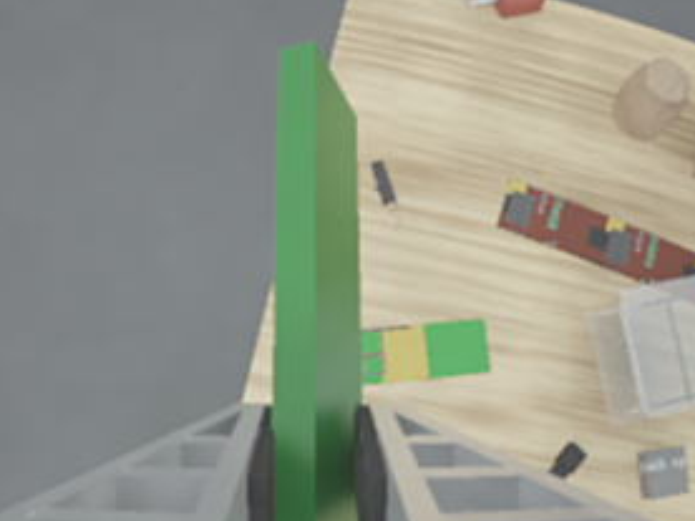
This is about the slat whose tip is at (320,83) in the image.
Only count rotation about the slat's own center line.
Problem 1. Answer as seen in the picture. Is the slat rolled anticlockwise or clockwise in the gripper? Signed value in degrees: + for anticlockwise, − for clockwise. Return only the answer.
18.7

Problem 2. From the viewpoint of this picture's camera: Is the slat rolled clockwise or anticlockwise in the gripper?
anticlockwise

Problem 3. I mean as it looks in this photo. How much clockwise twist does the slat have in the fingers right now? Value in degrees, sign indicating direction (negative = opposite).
-18.7
